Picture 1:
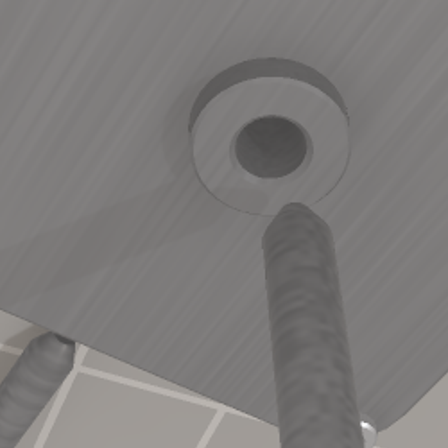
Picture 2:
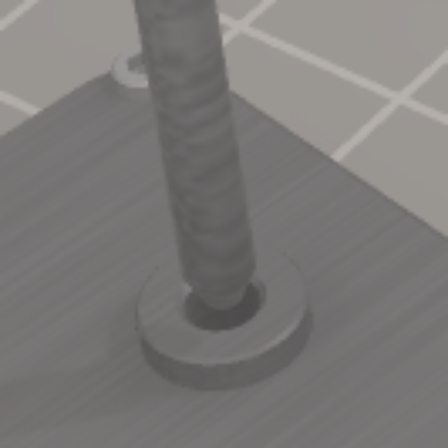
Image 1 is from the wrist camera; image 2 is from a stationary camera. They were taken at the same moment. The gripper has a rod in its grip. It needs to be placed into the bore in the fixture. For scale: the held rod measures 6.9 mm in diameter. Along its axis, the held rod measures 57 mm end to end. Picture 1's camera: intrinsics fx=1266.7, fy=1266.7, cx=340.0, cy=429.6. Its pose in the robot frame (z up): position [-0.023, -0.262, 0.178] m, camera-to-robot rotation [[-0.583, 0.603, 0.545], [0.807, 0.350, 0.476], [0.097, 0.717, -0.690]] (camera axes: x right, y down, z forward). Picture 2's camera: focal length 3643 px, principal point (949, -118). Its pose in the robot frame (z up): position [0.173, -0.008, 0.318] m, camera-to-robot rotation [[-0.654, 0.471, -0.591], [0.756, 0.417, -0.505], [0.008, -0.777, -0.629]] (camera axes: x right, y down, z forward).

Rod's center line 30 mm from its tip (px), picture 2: (183, 55)
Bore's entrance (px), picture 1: (271, 151)

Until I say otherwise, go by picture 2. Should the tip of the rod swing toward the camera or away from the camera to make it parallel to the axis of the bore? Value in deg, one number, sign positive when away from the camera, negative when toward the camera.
0

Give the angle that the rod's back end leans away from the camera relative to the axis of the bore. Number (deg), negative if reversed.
0

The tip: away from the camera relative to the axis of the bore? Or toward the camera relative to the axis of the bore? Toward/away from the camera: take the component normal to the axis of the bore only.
Toward

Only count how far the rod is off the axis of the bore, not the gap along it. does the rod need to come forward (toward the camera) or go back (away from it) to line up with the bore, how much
back, 4.8 mm
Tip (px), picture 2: (223, 297)
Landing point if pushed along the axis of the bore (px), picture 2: (229, 333)
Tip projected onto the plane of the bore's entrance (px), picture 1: (291, 187)
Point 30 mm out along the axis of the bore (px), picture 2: (182, 62)
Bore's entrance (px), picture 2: (221, 298)
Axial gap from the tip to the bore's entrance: 4.9 mm
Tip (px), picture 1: (294, 215)
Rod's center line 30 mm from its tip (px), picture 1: (320, 431)

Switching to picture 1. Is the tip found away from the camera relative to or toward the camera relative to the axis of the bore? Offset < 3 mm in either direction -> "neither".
Away

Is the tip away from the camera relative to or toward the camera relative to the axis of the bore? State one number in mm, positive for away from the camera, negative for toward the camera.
+4.5
